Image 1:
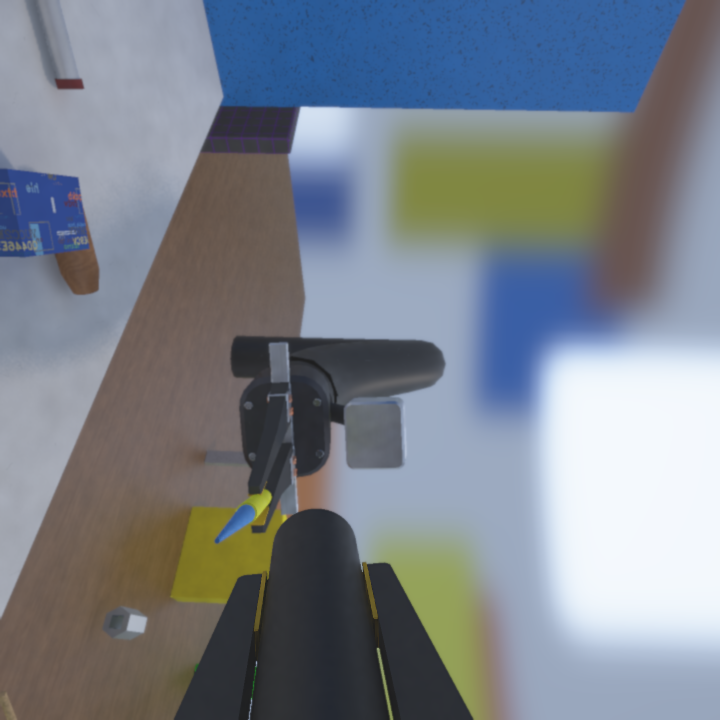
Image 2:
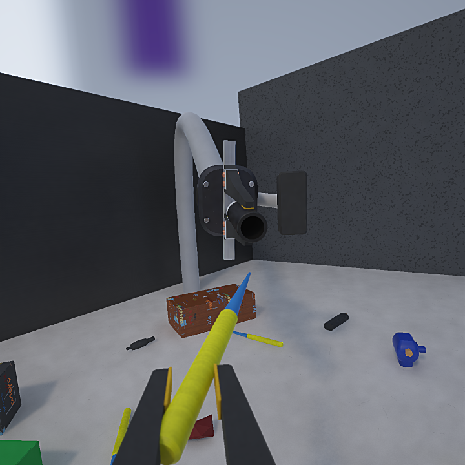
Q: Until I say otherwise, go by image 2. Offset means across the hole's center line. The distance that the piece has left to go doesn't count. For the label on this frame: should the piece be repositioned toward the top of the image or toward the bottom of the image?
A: Top
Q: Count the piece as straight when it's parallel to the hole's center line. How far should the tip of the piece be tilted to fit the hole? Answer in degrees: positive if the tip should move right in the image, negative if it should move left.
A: -20°
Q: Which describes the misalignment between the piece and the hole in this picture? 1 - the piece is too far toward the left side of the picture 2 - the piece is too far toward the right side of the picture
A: 1
